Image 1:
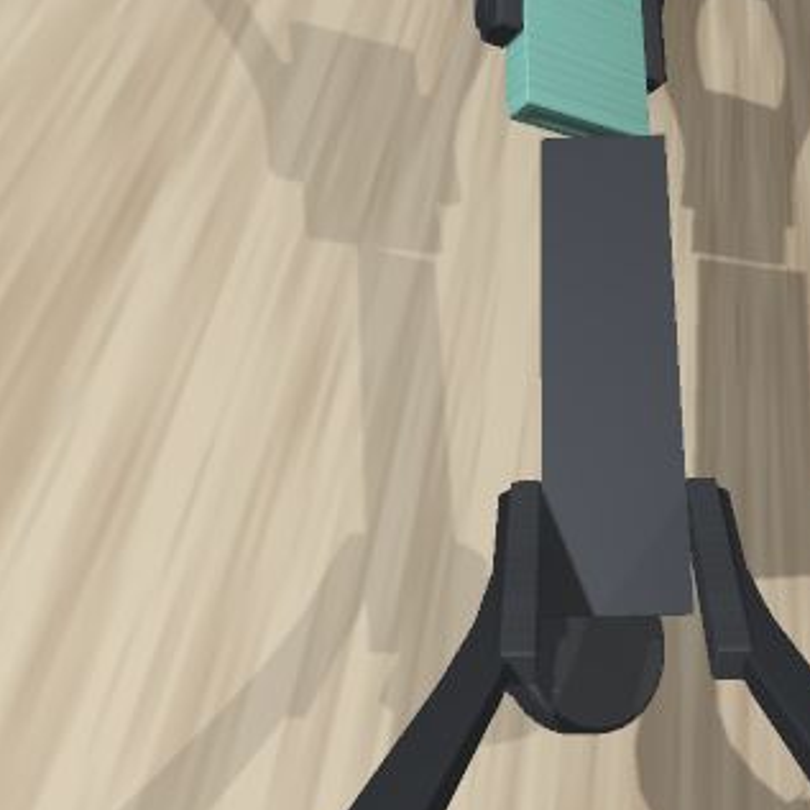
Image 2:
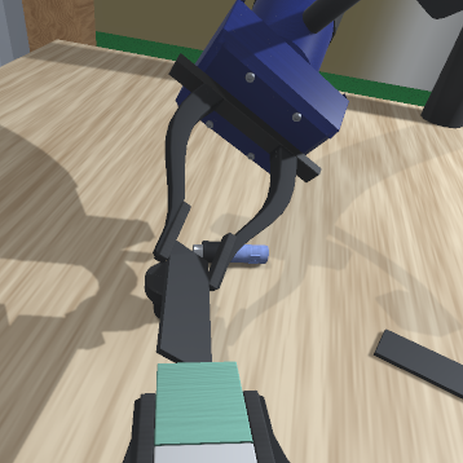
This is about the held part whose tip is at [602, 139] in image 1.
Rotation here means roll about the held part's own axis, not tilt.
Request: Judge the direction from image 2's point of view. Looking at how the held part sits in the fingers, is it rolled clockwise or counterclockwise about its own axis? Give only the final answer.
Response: clockwise
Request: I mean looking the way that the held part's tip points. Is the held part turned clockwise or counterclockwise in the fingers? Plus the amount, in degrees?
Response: counterclockwise, 2 deg
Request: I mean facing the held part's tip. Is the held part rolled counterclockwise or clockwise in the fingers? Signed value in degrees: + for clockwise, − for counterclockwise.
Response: 2
